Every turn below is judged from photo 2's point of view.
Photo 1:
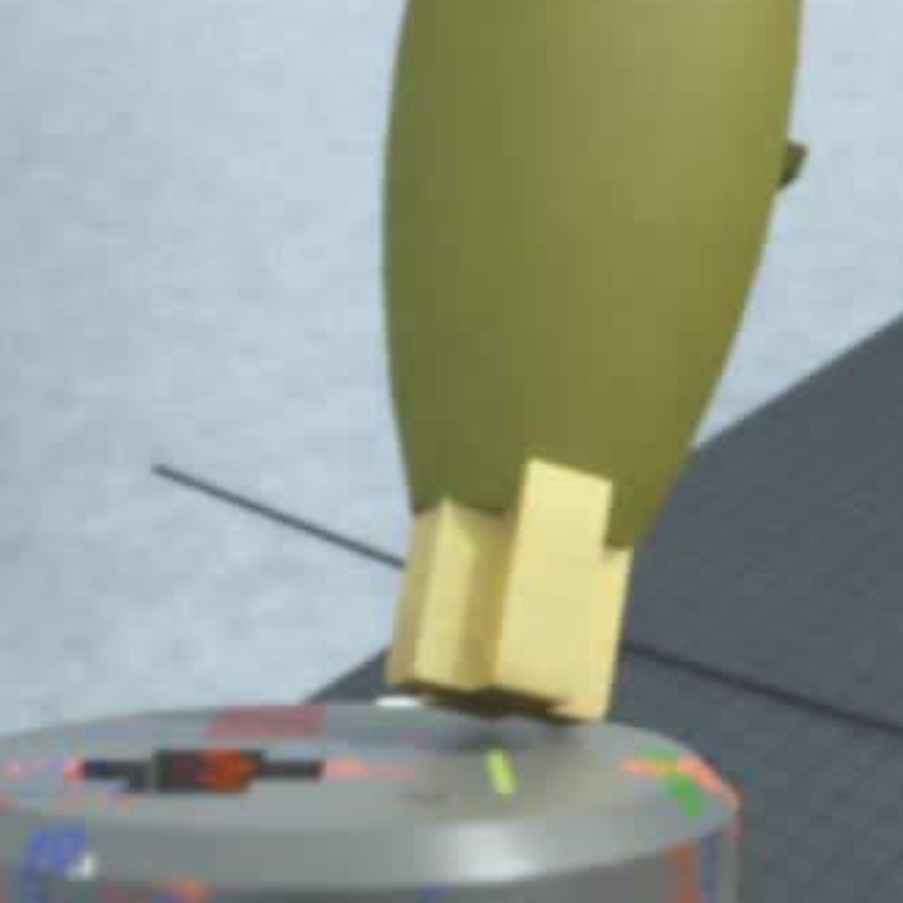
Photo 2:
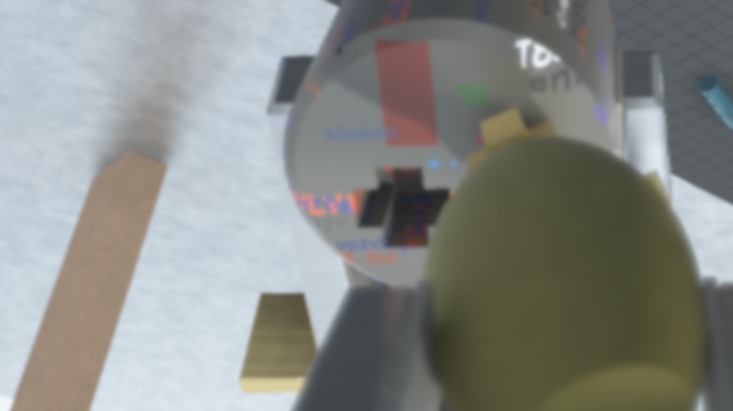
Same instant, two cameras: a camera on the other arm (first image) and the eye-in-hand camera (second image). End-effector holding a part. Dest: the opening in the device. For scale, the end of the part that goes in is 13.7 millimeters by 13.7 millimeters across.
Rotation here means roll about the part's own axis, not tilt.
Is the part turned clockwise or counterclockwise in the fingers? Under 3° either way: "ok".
counterclockwise

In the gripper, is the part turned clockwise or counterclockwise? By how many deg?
counterclockwise, 20.6°
